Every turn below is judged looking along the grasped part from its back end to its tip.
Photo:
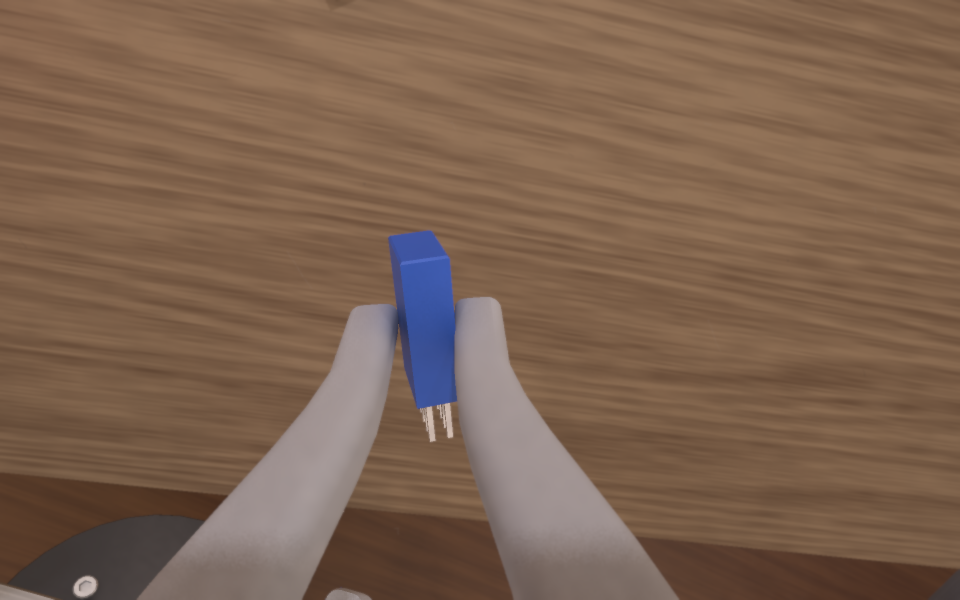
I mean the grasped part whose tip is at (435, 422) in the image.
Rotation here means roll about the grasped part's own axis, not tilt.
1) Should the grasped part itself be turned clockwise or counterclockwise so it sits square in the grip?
clockwise
